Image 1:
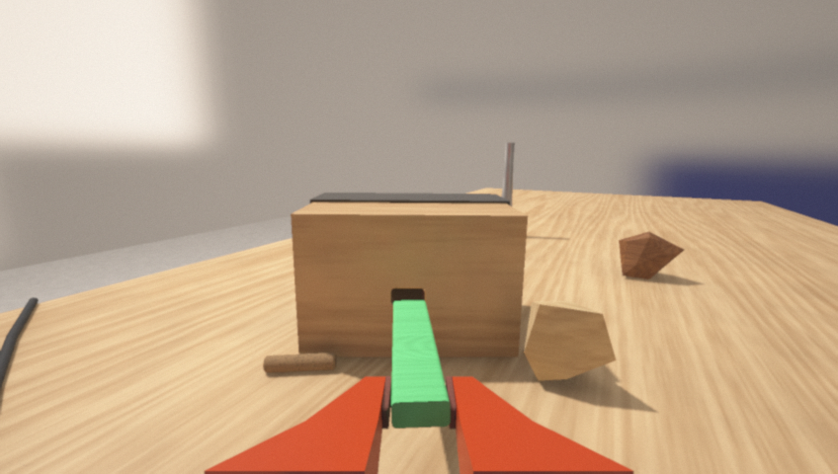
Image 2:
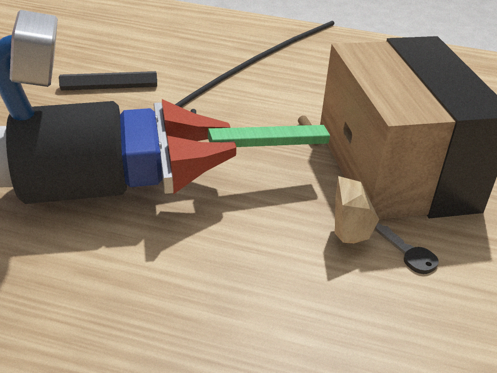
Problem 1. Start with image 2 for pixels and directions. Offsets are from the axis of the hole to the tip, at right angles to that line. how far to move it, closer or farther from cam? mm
farther, 1.4 mm
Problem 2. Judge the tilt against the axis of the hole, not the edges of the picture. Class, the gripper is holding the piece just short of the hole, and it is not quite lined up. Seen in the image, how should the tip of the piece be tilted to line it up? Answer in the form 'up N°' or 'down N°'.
up 2°
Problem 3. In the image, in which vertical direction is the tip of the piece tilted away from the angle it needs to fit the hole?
Down
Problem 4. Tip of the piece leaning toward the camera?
No
